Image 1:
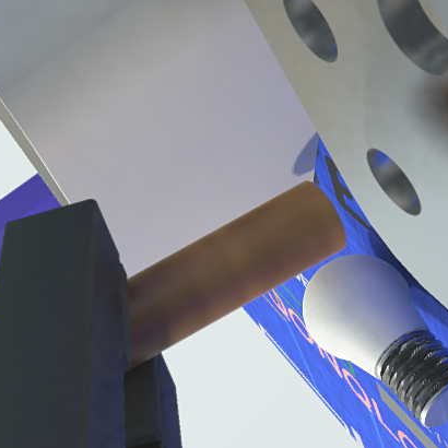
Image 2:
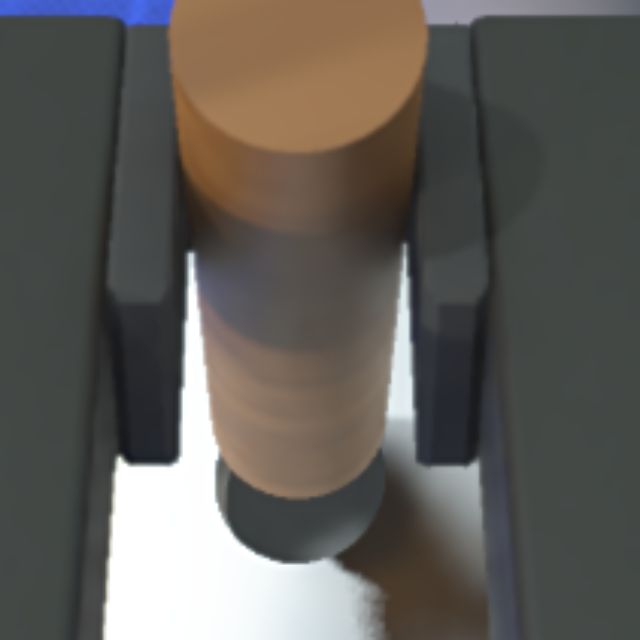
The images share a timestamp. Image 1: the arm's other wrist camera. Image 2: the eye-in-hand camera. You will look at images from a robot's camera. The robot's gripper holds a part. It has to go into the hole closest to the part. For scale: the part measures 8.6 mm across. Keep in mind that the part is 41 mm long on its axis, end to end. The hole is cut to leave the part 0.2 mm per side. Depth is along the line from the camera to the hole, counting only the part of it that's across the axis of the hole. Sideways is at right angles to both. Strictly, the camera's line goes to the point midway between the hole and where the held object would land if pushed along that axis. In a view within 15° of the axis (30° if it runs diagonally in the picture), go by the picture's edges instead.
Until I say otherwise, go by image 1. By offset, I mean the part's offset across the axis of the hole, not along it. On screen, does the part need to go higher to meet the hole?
No
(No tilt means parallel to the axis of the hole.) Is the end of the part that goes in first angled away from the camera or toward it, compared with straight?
away
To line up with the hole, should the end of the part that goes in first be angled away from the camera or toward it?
toward
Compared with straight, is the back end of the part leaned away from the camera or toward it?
Toward the camera
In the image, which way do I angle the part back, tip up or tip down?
Tip up
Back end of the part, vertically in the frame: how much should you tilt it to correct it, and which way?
6°, down
